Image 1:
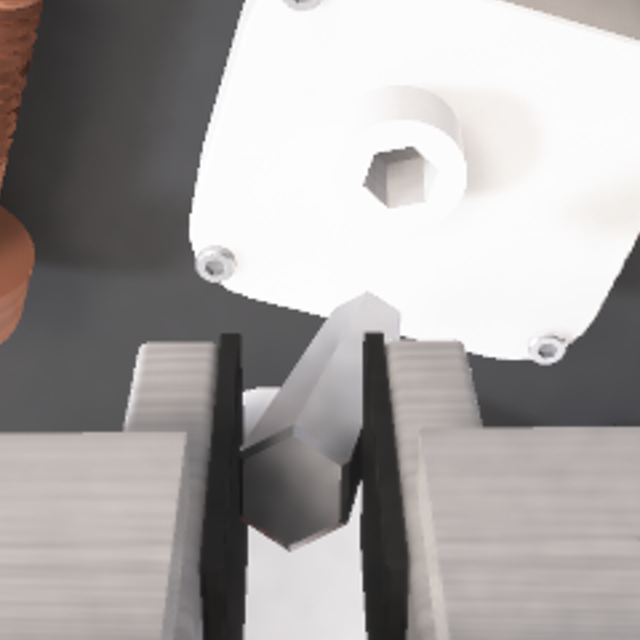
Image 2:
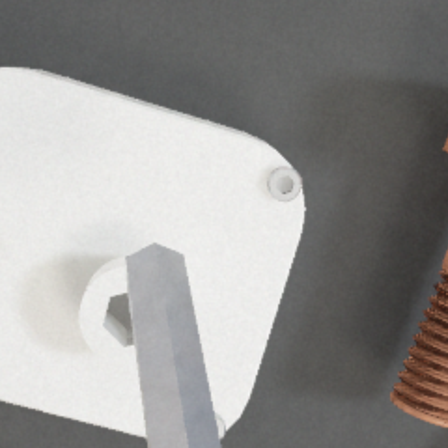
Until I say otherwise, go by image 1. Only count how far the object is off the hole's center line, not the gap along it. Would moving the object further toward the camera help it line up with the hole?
Yes
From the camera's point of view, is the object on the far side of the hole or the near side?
The far side
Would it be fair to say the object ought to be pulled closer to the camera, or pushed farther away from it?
pulled
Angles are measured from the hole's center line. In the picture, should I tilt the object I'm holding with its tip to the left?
Yes
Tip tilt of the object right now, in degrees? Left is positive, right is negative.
-4.2°
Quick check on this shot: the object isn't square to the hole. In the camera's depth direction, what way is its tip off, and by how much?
Away from the camera, 28.4°
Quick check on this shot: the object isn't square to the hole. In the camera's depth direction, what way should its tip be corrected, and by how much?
Toward the camera, 28.4°
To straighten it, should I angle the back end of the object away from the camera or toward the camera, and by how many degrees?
Away from the camera, 28.4 degrees
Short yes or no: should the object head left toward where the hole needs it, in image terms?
No
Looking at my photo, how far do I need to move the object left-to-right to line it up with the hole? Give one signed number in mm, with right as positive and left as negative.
+5.2 mm
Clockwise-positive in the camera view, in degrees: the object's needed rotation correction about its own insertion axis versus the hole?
16.8°
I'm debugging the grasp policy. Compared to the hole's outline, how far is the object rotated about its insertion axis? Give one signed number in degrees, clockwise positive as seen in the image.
-16.8°
